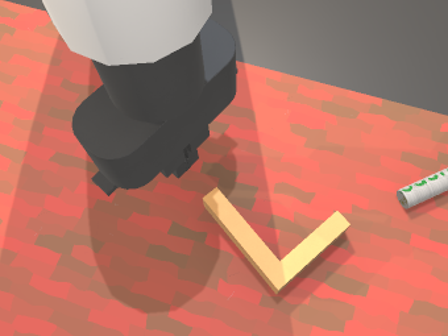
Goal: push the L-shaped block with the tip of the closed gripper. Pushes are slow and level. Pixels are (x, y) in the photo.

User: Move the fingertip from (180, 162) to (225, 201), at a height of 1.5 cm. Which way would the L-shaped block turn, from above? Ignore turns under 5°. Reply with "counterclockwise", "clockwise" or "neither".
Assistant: neither
